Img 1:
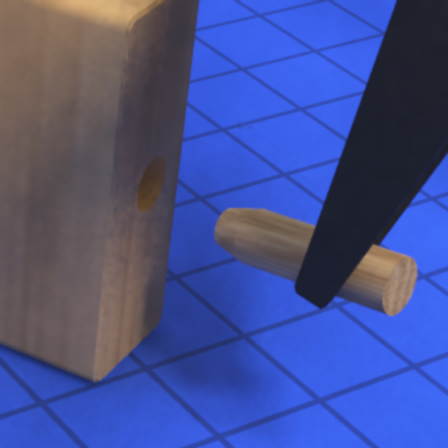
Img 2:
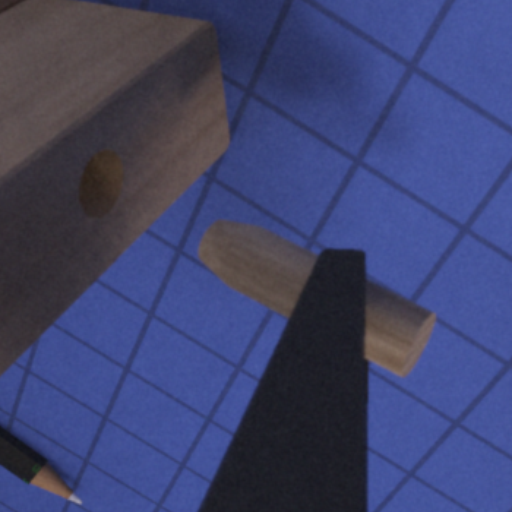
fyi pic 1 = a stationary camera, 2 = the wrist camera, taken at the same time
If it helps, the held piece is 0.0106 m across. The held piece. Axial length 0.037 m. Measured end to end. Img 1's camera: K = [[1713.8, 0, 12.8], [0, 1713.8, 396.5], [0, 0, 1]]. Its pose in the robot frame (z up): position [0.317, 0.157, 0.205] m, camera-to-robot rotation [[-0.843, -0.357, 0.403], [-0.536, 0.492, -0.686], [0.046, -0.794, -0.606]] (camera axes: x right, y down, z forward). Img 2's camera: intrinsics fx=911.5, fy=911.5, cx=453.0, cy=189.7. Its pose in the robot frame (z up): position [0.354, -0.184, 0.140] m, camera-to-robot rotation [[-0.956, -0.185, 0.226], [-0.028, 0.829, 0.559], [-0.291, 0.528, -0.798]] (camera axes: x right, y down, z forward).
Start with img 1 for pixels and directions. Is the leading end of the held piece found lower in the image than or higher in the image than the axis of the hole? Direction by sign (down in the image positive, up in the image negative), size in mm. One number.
2.9

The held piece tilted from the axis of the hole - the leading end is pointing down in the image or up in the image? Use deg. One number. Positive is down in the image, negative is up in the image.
1

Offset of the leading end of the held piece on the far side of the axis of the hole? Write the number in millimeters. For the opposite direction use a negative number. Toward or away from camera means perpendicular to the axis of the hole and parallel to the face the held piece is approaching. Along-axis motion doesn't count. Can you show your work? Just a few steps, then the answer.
Img 1: leading end at (226, 227), hole at (151, 184)
Img 2: leading end at (212, 239), hole at (101, 184)
Let g be the gap along the axis, d the offset away from img 1's camera, and s the offset downward in img 1
s ≈ 2.9 mm
In img 1 it looks 15.6 mm out along the axis: 0.93 g + 0.38 d = 15.6
In img 2 it looks 5.0 mm across the axis (down is positive): -0.99 d - 0.11 s = 5.0
Solving: g = 19.0 mm, d = -5.4 mm
So: -5.4

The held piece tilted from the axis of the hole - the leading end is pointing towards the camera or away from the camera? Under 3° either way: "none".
Away

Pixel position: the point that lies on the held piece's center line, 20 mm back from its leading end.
(316, 257)

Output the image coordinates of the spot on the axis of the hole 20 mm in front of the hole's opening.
(245, 216)

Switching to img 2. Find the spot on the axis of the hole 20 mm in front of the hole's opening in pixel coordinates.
(214, 208)

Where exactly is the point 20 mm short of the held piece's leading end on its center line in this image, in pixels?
(320, 294)

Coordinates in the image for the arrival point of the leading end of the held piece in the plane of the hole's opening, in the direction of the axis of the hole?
(107, 216)

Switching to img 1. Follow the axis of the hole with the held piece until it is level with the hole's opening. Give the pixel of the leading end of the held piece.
(136, 195)

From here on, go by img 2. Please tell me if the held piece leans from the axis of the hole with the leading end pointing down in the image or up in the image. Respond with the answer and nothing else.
Up

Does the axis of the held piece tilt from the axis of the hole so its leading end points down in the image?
No
